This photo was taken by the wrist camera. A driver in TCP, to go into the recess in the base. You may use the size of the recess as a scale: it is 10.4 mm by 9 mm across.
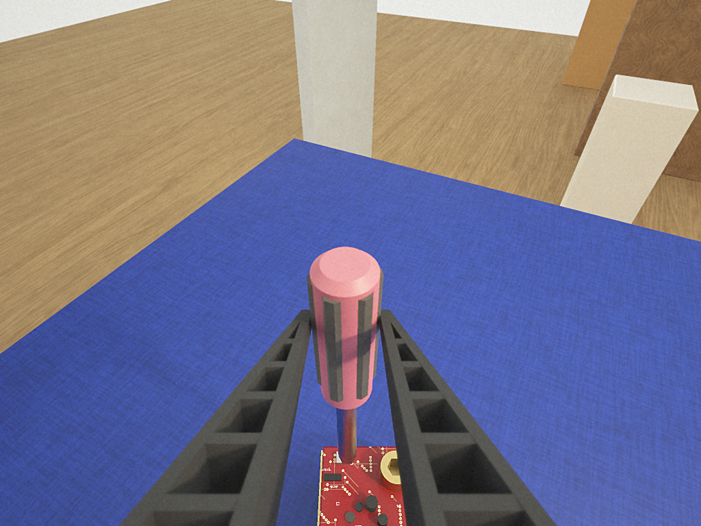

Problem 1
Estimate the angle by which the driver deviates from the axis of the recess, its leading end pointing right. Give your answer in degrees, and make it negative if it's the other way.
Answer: 0
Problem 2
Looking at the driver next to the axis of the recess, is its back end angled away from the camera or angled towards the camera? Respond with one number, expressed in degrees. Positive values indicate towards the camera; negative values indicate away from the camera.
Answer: 0
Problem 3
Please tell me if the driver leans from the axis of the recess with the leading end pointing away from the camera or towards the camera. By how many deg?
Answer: 0°
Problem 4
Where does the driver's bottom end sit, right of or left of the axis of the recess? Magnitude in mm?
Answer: 27 mm left
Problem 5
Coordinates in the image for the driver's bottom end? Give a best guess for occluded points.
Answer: (347, 456)
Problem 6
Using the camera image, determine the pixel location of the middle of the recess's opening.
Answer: (396, 466)
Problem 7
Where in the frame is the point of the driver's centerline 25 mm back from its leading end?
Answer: (347, 435)
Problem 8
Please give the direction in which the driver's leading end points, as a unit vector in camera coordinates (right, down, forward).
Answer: [0.00, 0.73, 0.69]
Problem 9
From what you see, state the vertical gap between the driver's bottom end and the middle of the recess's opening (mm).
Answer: 14
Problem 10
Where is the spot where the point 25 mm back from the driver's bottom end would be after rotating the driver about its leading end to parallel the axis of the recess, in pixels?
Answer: (347, 435)
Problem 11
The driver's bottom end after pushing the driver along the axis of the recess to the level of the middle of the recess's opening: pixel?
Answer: (347, 466)
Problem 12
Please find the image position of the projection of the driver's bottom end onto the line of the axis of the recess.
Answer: (398, 456)
